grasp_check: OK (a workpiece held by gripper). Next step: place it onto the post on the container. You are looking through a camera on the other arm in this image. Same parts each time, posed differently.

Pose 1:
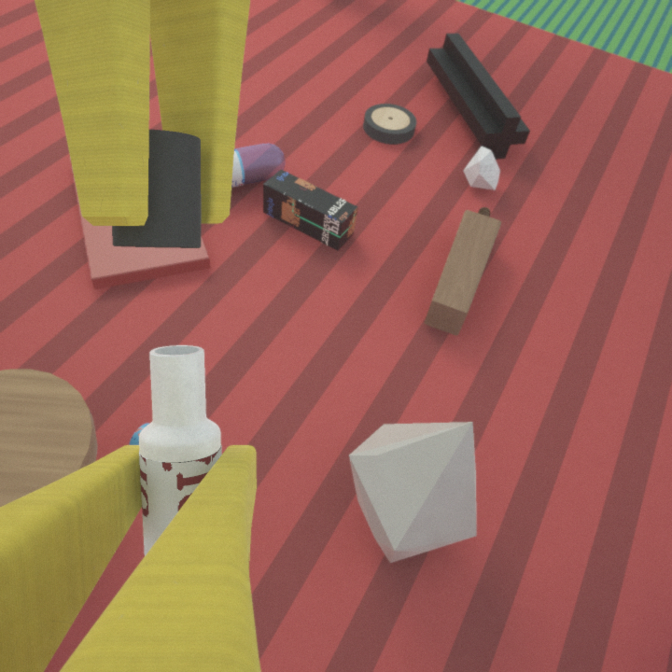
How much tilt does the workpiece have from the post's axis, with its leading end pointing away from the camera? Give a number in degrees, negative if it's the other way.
-1
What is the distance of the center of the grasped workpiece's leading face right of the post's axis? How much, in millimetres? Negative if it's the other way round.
-3
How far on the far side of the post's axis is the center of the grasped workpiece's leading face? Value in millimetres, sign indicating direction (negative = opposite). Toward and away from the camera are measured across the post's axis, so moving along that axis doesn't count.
3
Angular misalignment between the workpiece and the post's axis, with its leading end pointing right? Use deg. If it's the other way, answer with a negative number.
-1
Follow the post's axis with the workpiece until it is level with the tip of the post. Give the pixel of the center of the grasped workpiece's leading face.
(162, 348)

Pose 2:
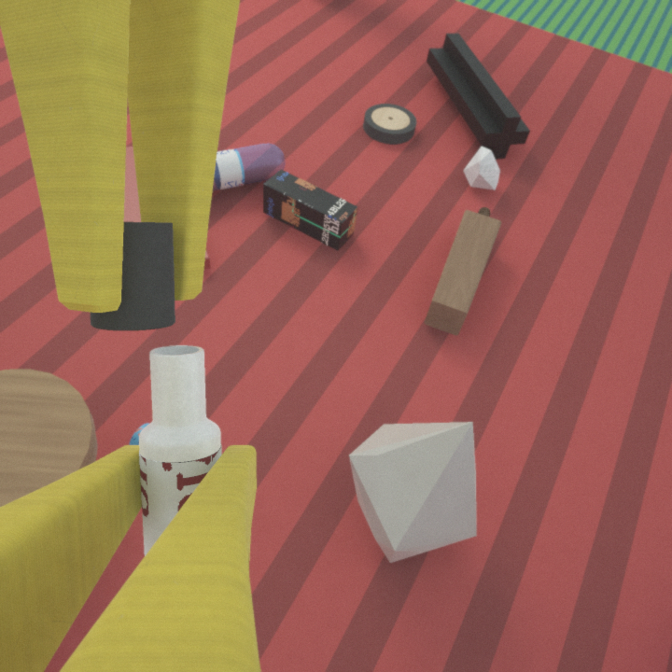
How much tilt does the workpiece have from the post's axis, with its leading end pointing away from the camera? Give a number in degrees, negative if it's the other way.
0
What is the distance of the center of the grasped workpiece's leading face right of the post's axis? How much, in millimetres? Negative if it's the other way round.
-9
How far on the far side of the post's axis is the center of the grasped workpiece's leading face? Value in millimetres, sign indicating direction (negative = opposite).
9
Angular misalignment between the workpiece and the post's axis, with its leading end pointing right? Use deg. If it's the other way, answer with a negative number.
-1
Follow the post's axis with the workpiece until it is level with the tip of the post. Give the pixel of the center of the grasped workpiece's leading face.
(134, 344)

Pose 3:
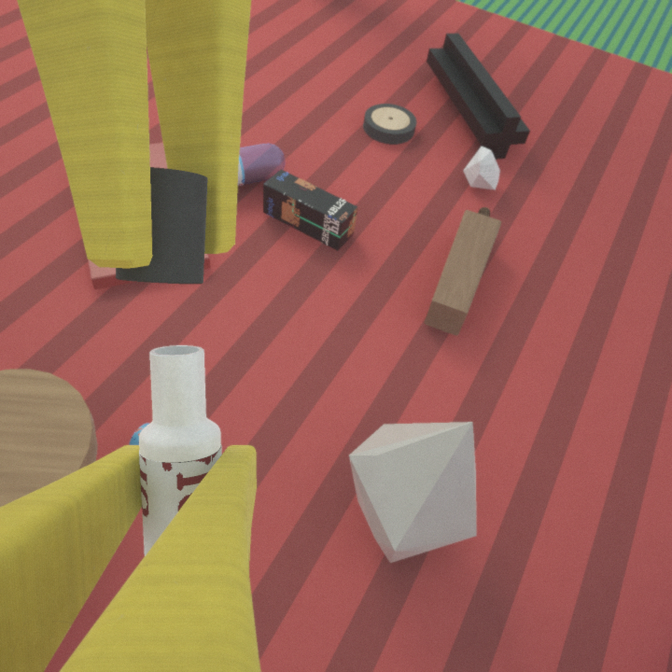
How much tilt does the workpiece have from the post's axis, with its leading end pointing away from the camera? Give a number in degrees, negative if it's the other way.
-3
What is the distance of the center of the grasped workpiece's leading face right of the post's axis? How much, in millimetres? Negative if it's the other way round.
-3
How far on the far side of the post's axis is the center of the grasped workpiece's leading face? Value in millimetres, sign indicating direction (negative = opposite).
3
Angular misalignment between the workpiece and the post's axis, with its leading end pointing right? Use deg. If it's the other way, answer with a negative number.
-4
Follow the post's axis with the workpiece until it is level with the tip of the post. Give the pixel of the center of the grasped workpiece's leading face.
(163, 348)

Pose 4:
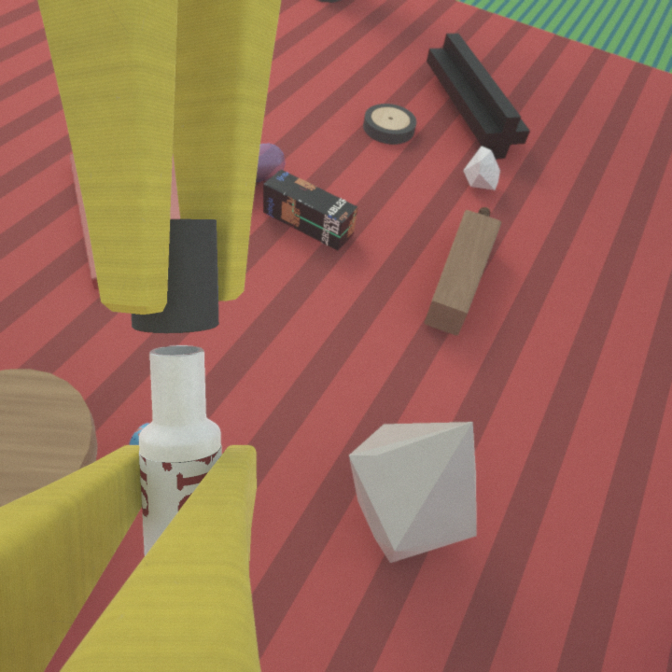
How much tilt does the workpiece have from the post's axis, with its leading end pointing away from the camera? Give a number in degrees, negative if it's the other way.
0
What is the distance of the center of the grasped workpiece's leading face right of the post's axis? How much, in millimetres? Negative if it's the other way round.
0
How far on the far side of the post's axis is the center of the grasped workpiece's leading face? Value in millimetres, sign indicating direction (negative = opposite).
0
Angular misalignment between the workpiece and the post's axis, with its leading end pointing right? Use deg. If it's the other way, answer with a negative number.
0
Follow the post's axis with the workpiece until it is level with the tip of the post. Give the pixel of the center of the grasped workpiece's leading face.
(177, 350)

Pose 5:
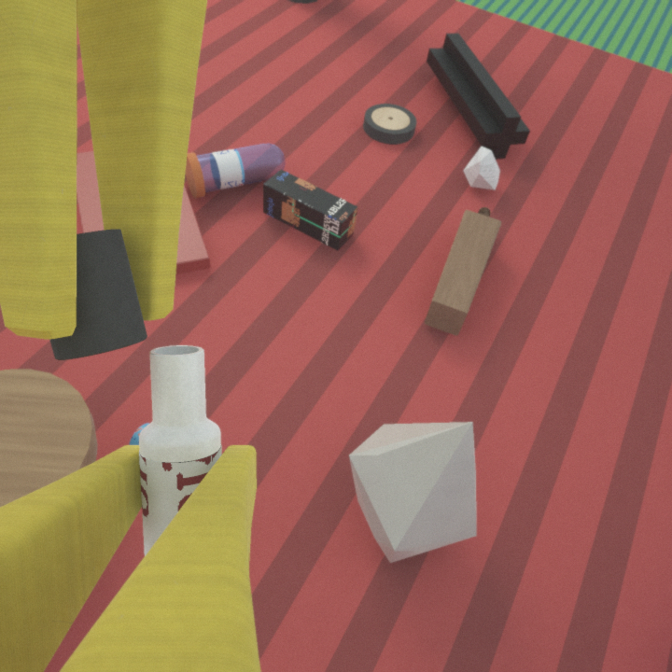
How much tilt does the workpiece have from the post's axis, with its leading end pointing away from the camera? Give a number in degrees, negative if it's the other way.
-4
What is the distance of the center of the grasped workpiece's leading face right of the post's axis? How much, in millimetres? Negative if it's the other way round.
-14
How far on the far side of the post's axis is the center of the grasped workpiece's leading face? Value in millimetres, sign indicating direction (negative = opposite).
-3
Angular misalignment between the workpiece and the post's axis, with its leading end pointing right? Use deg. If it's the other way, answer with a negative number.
11
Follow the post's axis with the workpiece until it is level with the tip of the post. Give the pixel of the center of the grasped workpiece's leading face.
(103, 357)

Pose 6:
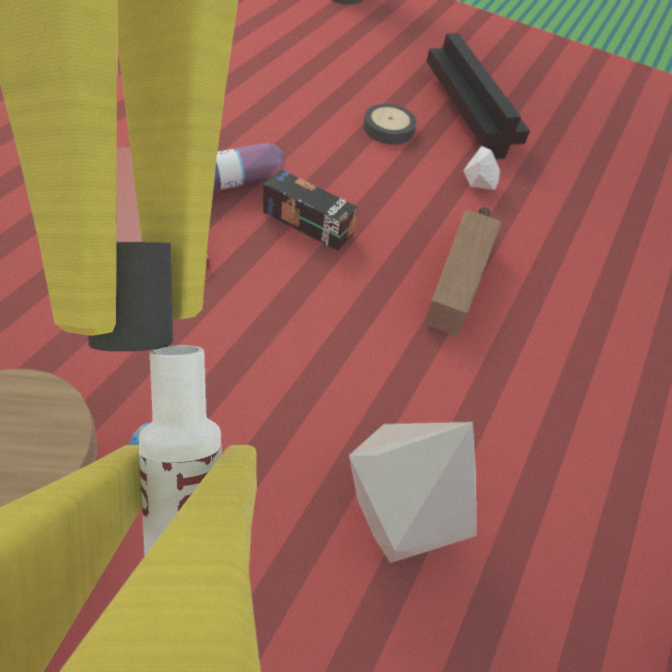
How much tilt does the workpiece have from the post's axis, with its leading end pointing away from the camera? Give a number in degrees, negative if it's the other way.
-1
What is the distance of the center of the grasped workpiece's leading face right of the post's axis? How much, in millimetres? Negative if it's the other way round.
-9
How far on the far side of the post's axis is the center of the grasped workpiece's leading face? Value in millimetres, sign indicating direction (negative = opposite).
8
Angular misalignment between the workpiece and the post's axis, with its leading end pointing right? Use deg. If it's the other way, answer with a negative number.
-1
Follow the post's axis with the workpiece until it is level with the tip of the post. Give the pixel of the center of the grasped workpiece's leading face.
(131, 345)
